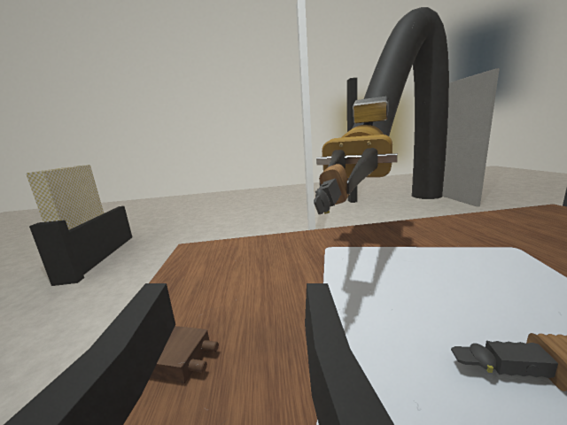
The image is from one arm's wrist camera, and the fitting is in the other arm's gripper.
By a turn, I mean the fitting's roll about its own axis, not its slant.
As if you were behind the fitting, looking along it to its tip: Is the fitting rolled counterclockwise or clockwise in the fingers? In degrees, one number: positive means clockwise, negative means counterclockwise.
18
